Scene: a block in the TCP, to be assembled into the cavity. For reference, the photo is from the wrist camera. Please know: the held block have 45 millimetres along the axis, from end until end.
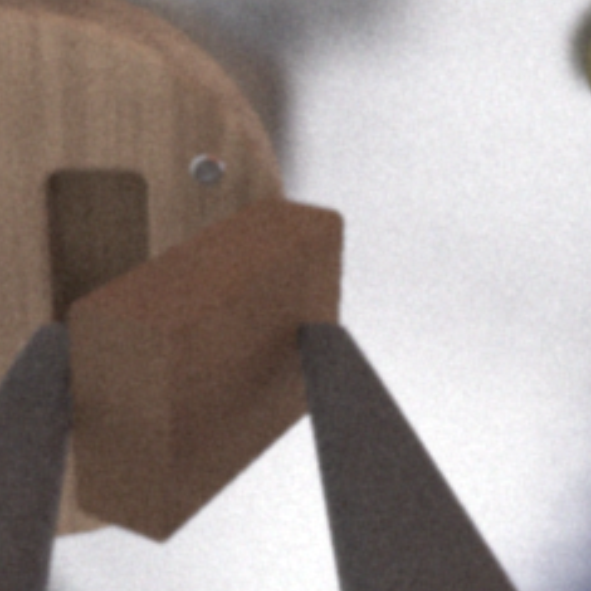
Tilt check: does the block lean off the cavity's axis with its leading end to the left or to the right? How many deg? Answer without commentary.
32° right

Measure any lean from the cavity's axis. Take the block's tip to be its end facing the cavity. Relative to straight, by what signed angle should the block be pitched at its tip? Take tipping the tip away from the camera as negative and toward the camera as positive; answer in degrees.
+2°
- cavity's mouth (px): (98, 266)
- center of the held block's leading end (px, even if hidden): (298, 294)
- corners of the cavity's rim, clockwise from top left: (43, 173), (147, 173), (151, 354), (52, 354)
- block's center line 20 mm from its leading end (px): (227, 346)
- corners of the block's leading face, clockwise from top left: (260, 195), (344, 212), (335, 391), (256, 369)
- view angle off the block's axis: 35°
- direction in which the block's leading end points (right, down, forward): [0.56, -0.29, 0.77]
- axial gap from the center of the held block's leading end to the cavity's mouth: 9.7 mm
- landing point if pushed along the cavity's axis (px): (293, 267)
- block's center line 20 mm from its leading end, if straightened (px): (311, 361)
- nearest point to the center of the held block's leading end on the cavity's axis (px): (94, 294)
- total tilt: 33°
